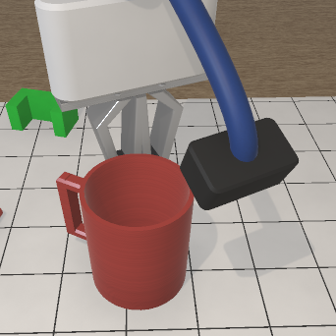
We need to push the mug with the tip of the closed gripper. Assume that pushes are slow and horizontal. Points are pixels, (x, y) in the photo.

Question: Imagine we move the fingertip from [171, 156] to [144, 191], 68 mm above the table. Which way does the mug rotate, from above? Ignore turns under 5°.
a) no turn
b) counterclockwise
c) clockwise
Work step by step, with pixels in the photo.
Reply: In the photo, it goes mostly down.
The center of mass is at [131, 236]. Projected to the push's height, it's at [130, 211].
The push's line passes through the center of mass.
Pushing down, through the center of mass, slides it with almost no turn.
Answer: a
